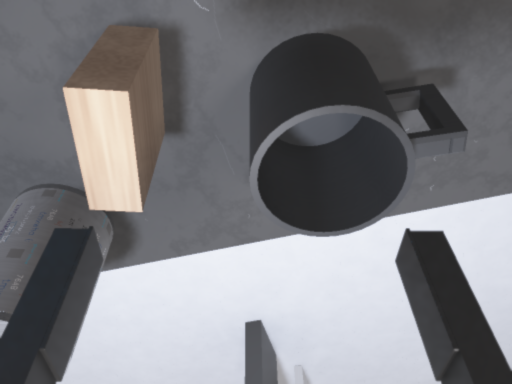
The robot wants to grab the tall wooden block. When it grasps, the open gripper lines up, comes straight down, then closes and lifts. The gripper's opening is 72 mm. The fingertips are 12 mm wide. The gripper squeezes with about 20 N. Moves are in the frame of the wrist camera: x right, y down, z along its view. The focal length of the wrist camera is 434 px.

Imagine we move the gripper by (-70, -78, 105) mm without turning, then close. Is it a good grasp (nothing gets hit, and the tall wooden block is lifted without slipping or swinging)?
Yes
